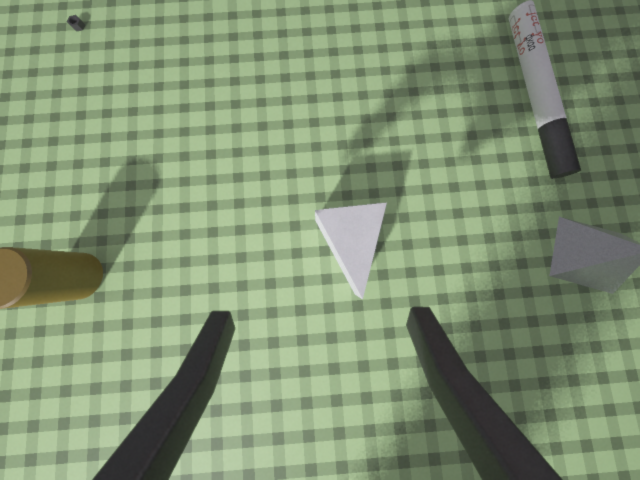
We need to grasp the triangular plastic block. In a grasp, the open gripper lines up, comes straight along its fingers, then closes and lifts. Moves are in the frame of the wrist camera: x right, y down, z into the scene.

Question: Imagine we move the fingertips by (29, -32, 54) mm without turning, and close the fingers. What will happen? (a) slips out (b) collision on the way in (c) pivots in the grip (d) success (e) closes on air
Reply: d

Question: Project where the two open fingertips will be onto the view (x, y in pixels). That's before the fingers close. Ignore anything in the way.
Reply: (307, 243) and (421, 241)
